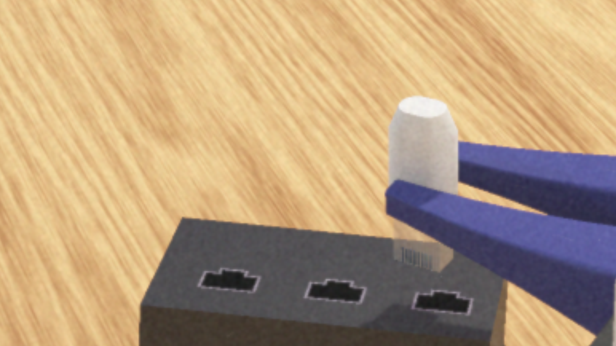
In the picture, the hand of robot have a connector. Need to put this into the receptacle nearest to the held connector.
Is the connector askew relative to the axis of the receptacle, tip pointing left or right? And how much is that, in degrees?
Right, 3 degrees
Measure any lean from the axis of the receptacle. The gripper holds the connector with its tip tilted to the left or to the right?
The tip is tilted to the right.
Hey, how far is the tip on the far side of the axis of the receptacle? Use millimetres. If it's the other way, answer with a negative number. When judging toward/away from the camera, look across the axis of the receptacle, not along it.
+0.2
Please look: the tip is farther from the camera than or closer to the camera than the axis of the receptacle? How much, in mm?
Farther, 0.2 mm
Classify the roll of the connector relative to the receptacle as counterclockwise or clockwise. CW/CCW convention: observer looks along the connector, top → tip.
Clockwise
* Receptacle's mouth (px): [442, 303]
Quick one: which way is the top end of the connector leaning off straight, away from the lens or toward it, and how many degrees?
Toward the lens, 5°
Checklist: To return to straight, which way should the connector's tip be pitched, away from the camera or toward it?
The tip should be pitched 5° toward the camera.
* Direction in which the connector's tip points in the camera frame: [0.01, 0.90, 0.43]
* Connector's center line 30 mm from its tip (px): [423, 142]
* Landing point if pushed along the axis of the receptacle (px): [421, 302]
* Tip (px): [423, 259]
